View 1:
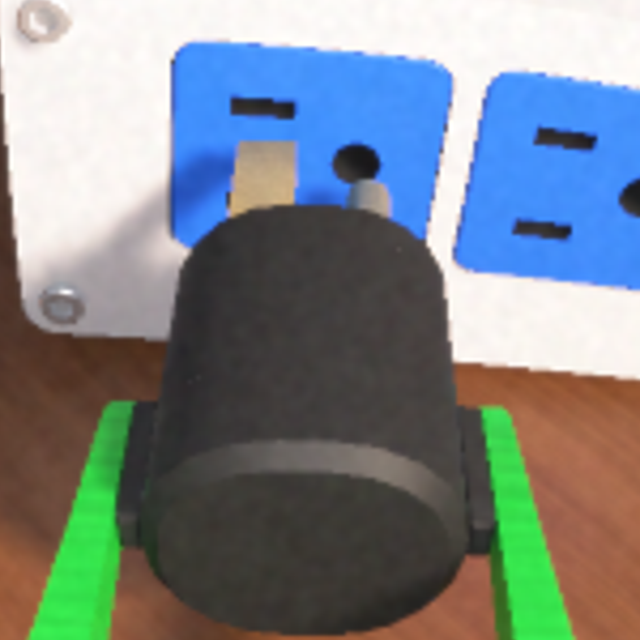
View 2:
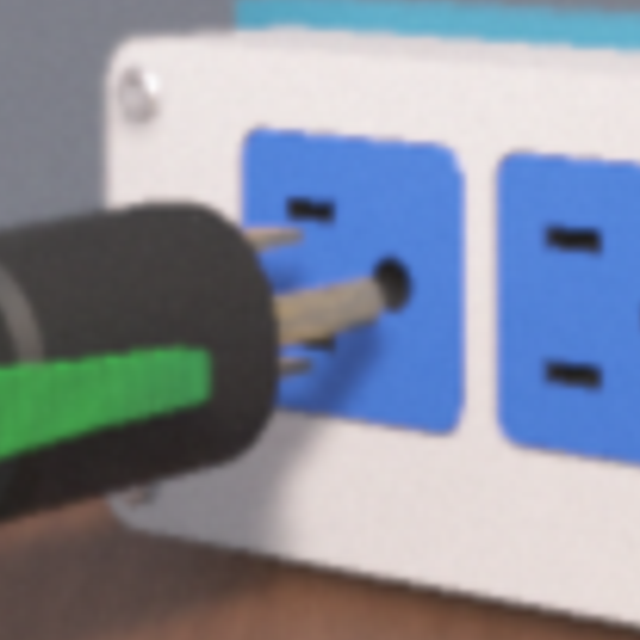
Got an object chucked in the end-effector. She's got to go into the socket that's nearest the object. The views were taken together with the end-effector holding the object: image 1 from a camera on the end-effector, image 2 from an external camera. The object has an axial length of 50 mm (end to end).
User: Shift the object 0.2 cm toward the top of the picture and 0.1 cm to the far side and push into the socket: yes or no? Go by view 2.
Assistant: No. Swing the object's rear end 3 degrees toward the top of the picture, pivoting on its tip. Twist it 4 degrees clockwise, as seen from its rear end. Then make that move, and slide it straight in.
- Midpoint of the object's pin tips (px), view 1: x=315, y=192
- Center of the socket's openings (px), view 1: x=304, y=160
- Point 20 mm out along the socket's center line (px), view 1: x=302, y=262
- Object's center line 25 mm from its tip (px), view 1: x=310, y=345
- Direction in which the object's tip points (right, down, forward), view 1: [0.03, -0.78, 0.63]
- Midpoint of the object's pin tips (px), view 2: x=325, y=299
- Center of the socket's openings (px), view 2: x=347, y=278
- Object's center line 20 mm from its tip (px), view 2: x=179, y=332
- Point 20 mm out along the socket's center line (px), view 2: x=204, y=301
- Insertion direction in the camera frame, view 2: [0.64, 0.07, 0.76]
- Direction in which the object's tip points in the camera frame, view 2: [0.65, 0.02, 0.76]
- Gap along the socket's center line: 0.5 cm
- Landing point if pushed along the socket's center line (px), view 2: x=357, y=294
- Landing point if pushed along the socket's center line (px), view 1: x=315, y=171

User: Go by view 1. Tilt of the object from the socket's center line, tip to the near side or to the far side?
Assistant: Near side

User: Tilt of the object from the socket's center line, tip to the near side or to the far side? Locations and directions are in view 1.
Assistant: Near side

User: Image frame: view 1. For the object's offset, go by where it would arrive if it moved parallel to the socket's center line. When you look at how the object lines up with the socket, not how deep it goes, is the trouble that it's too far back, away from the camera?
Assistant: Yes

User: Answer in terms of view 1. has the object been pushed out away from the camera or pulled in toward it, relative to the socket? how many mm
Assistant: pushed out away from the camera, 2 mm
